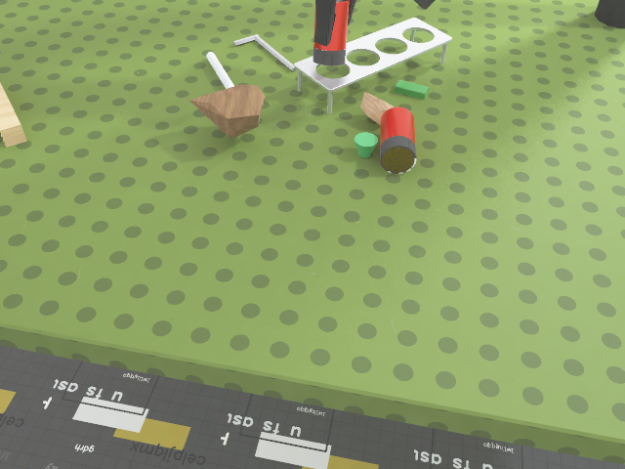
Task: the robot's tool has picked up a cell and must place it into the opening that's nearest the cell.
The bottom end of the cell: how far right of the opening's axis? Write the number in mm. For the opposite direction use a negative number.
-5
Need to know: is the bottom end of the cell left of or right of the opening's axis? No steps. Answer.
Left
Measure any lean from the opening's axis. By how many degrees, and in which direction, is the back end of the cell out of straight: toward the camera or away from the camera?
16°, away from the camera
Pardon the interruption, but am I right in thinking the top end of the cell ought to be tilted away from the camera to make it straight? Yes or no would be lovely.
No
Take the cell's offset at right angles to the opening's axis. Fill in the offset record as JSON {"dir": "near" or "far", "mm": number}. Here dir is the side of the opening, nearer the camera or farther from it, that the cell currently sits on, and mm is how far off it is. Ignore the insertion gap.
{"dir": "far", "mm": 3}
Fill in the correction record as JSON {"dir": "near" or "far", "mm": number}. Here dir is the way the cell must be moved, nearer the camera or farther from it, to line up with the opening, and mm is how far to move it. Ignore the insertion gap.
{"dir": "near", "mm": 3}
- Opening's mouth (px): [333, 69]
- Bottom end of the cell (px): [329, 61]
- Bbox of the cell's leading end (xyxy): [313, 57, 344, 65]
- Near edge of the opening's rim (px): [332, 78]
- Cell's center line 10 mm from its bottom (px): [329, 51]
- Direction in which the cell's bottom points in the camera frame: [-0.04, 0.87, 0.49]
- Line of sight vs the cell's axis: 76°
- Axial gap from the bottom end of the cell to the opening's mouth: 6 mm
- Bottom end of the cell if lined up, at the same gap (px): [333, 63]
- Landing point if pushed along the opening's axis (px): [328, 67]
